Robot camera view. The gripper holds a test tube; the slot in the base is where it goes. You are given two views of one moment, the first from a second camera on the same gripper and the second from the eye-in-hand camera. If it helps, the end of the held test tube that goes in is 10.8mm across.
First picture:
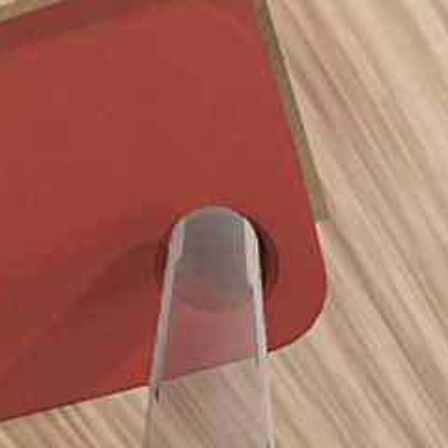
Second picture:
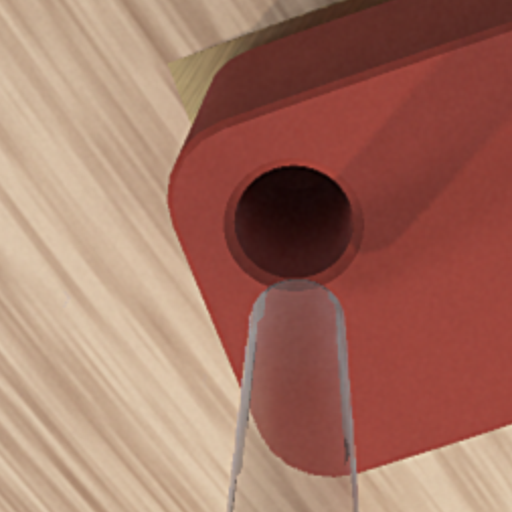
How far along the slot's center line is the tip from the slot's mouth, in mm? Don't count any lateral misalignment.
11.1 mm
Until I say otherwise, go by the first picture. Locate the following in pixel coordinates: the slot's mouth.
(216, 267)
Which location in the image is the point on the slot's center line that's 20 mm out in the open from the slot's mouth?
(214, 333)
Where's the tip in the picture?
(213, 245)
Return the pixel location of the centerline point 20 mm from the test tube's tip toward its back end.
(211, 315)
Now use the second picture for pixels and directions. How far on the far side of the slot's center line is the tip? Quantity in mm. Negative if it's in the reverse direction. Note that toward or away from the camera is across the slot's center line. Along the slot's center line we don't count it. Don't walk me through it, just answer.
7.6
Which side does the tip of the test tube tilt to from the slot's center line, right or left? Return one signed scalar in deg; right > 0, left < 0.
0
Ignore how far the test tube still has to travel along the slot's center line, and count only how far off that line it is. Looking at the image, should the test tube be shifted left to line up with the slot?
Yes
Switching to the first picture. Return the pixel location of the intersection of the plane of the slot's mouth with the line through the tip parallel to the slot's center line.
(214, 214)
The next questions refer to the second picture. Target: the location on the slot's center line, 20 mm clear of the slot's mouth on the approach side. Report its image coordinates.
(291, 286)
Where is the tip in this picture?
(297, 319)
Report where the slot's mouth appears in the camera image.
(293, 226)
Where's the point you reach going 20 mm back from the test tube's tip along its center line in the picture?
(295, 400)
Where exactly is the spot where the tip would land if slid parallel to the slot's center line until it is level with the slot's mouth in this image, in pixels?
(298, 284)
